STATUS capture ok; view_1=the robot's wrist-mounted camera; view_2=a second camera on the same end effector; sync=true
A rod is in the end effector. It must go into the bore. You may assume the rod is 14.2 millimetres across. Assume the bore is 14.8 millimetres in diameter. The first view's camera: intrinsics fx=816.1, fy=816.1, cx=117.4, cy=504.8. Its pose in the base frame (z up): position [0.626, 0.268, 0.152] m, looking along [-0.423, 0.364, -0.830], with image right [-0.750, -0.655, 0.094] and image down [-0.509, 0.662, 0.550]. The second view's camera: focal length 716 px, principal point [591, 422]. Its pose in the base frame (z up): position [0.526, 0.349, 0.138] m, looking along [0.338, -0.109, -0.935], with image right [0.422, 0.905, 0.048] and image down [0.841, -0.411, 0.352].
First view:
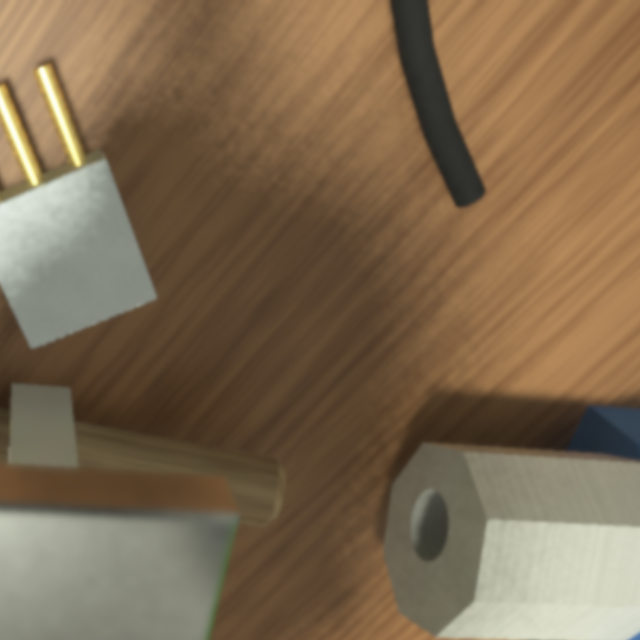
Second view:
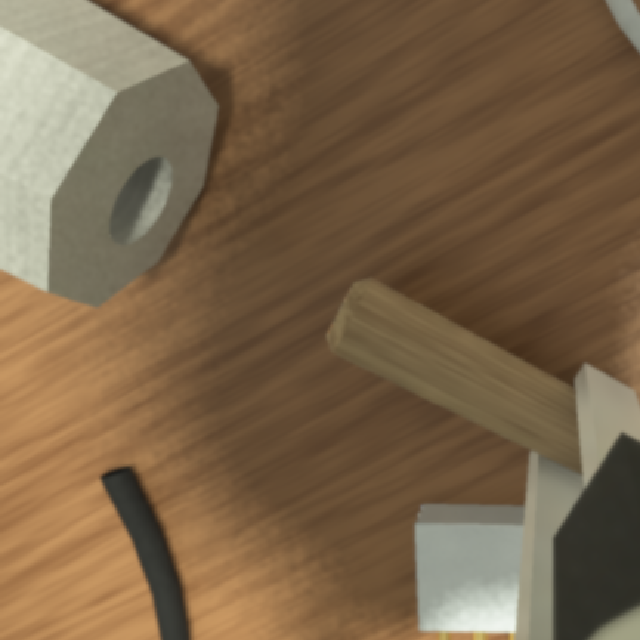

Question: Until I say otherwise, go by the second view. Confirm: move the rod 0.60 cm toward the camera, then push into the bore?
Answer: Not yet. Swing the rod's back end 10 degrees toward the camera, pivoting on its leading end. Then make that move, and slide it straight in.
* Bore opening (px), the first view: [428, 525]
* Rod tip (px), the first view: [278, 493]
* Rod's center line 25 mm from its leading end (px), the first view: [157, 472]
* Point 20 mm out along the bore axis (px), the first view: [335, 520]
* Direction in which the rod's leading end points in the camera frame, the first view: [0.98, 0.18, 0.02]
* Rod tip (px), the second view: [340, 309]
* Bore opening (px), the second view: [142, 201]
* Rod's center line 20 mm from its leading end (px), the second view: [447, 364]
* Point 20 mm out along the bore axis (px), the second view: [270, 270]
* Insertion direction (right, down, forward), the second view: [-0.86, -0.47, -0.22]
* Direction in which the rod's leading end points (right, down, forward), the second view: [-0.82, -0.43, -0.39]
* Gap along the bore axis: 3.09 cm
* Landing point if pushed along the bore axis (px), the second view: [157, 211]
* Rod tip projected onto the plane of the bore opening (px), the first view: [421, 501]
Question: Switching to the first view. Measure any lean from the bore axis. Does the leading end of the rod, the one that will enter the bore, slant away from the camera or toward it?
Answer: toward
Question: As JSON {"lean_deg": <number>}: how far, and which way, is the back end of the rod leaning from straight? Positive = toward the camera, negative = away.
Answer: {"lean_deg": -7}
